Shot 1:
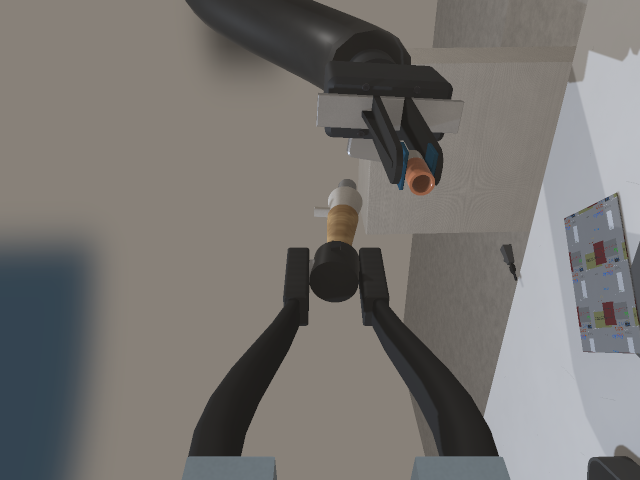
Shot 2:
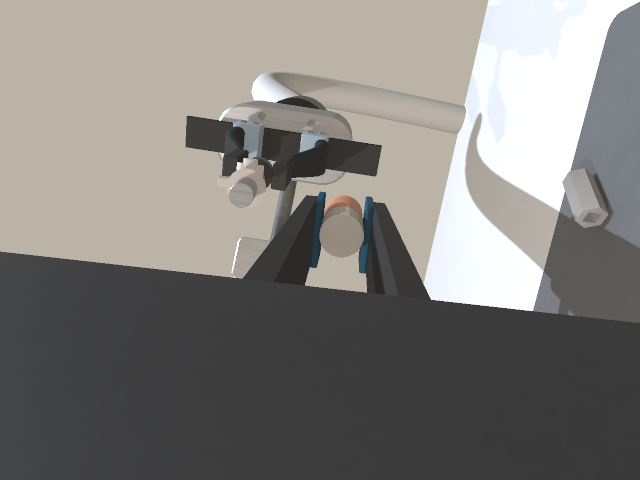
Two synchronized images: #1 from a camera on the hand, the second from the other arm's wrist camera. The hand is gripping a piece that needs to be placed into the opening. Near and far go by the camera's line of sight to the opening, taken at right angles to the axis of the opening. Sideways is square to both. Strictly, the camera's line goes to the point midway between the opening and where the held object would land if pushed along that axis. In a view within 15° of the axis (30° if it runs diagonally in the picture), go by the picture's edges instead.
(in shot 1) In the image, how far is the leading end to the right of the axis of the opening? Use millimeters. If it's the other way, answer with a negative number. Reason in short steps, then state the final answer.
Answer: Leading end at [347, 187], opening at [422, 184]
Gap along the axis ≈ 2.6 mm
Pushed straight in, it lands at [347, 184]
Its miss has a component of 71.7 px left
Scale that way ≈ 2.14 px/mm
Offset = 71.7 / 2.14 = 33.5 mm
So: -33.5
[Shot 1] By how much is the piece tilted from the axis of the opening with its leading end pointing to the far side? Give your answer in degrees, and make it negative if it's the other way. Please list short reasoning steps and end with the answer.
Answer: Leading end at [347, 187]
50 mm back along its center line: [340, 238]
If it were straight, that would be at [356, 243]
The difference has a component of 9.5 px to the near side
At about 2.27 px/mm, that's 9.5 / 2.27 = 4.2 mm
Its back end leans asin(4.2 / 50) = 5° that way, so its leading end points to the far side
So: 5
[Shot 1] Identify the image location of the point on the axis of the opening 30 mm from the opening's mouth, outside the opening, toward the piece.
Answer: [436, 214]
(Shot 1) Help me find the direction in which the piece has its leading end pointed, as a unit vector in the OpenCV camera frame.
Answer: [0.11, -0.48, 0.87]
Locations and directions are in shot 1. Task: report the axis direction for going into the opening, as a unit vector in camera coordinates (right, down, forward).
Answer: [-0.02, -0.52, 0.85]
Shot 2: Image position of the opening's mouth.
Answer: [343, 213]
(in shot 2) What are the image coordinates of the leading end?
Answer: [241, 195]
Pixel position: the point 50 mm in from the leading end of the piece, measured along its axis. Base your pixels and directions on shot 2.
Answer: [253, 178]
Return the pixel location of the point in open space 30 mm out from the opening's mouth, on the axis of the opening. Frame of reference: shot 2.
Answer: [345, 197]
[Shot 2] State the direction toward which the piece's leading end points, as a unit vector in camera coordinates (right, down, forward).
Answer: [0.06, 0.24, -0.97]
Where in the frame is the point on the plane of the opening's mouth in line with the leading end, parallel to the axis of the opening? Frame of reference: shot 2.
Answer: [239, 196]
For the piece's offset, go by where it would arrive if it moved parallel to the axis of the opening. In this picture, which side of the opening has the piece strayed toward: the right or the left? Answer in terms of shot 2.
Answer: It has strayed toward the left.
